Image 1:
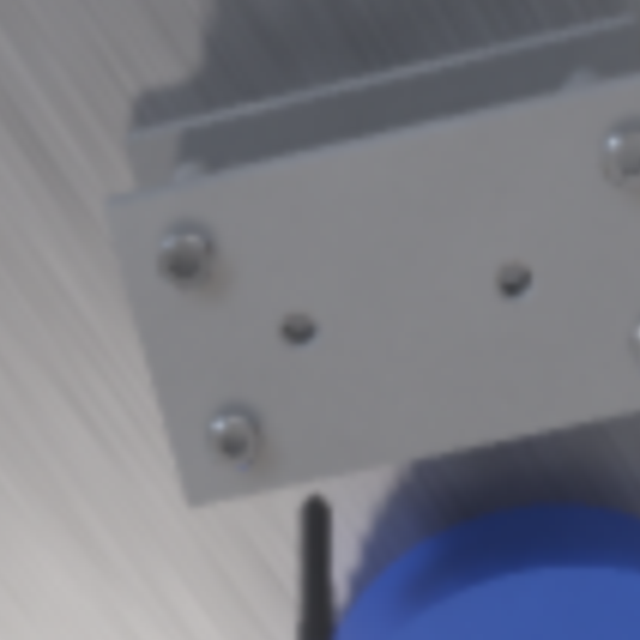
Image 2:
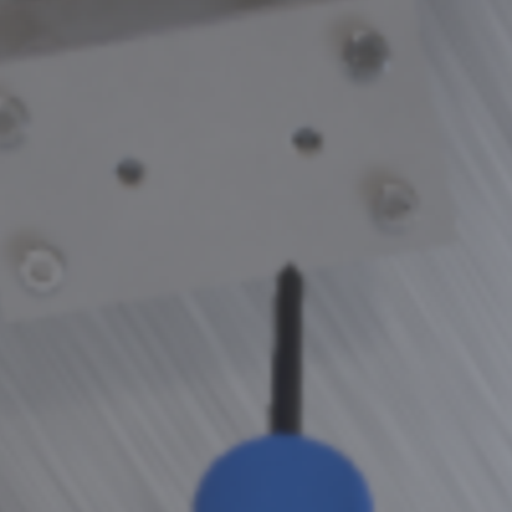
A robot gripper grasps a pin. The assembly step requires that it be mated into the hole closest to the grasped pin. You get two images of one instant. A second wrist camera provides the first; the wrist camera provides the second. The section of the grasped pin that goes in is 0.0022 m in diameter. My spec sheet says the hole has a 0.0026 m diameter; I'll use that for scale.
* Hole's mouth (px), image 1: (300, 330)
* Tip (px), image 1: (315, 493)
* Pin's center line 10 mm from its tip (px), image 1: (315, 552)
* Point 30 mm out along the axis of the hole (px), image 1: (304, 471)
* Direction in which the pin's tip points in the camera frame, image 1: [0.00, -0.41, 0.91]
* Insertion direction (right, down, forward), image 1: [-0.01, -0.44, 0.90]
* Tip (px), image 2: (290, 263)
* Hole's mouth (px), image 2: (305, 141)
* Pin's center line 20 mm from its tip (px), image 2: (286, 389)
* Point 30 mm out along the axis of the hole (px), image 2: (299, 263)
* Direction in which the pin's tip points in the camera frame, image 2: [0.00, -0.28, 0.96]
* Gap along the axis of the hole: 32 mm
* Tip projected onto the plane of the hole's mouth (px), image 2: (298, 133)
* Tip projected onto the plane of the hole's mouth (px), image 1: (309, 340)
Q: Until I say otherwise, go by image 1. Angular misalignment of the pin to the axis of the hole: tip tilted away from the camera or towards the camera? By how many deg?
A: 1.6° away
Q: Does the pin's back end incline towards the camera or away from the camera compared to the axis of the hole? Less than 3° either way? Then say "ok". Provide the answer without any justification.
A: ok
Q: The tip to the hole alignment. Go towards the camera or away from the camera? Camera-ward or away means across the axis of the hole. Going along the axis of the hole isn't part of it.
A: Towards
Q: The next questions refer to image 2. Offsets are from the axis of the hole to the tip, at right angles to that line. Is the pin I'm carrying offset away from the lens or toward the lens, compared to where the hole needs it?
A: It's offset toward the lens.
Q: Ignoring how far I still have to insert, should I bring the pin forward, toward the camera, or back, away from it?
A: I should bring it back.
